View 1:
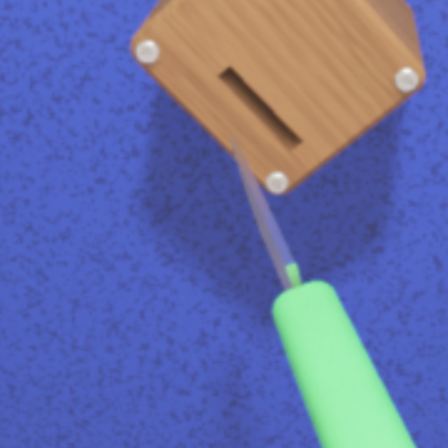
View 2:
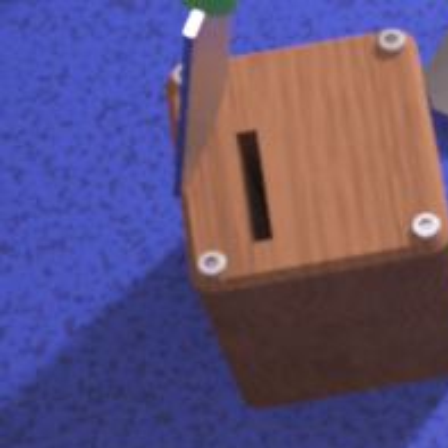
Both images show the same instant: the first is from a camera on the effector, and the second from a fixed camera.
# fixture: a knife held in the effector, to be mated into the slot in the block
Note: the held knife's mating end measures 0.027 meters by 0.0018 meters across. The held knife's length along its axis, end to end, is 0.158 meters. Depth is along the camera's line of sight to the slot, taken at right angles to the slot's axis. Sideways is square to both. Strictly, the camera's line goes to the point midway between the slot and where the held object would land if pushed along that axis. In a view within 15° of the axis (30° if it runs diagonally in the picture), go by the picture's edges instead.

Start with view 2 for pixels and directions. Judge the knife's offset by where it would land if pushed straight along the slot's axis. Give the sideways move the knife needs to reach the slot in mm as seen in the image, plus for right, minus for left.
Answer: +9.9 mm
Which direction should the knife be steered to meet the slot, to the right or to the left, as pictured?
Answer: It should be steered to the right.
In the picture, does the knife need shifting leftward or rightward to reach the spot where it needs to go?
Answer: It needs shifting rightward.
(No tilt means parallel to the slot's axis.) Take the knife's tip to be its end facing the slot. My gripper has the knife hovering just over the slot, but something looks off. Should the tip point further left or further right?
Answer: Further right.
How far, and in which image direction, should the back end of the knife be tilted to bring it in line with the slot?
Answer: 12° to the left
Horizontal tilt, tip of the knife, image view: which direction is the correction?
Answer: Right
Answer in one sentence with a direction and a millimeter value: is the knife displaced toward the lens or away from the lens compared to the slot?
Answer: It is displaced 3.5 mm toward the lens.
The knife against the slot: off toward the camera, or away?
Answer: toward the camera
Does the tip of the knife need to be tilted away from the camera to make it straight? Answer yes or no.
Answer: no
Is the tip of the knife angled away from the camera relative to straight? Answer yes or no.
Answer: yes
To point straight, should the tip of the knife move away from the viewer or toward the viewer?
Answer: toward
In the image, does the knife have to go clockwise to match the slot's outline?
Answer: No.
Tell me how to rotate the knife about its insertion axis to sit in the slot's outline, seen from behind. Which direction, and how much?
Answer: Counterclockwise, 27 degrees
